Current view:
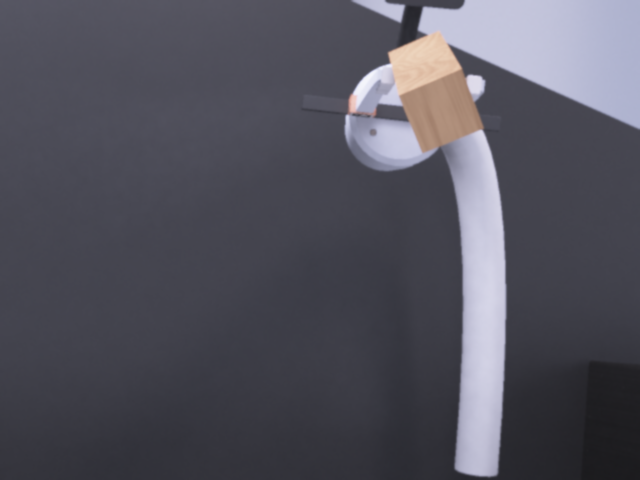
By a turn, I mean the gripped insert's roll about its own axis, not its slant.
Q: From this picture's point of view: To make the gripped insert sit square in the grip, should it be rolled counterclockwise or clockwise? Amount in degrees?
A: clockwise, 30 degrees
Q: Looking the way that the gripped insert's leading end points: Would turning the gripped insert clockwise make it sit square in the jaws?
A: no
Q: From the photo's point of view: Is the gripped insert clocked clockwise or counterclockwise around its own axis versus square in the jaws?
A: counterclockwise
